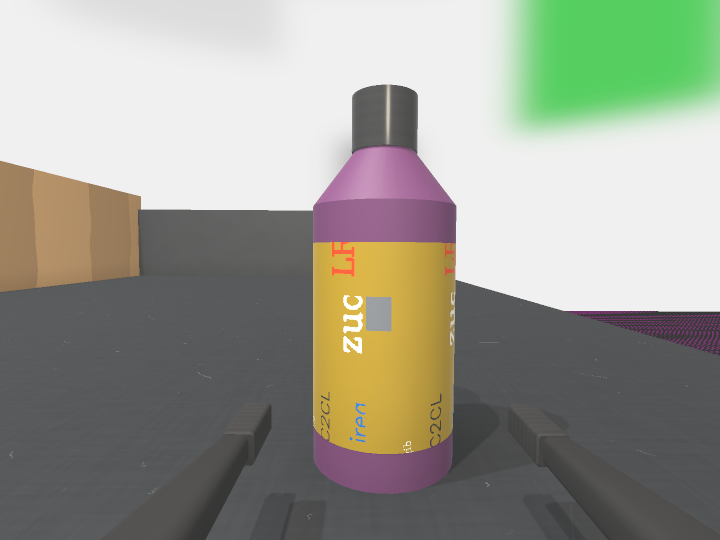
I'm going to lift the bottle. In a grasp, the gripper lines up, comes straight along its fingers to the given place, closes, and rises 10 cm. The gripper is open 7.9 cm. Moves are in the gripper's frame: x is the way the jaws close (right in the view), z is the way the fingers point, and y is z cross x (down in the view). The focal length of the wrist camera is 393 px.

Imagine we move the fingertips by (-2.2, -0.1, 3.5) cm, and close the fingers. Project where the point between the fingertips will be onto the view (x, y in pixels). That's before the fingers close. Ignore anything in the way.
(332, 378)

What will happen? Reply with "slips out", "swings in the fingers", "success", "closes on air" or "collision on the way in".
collision on the way in
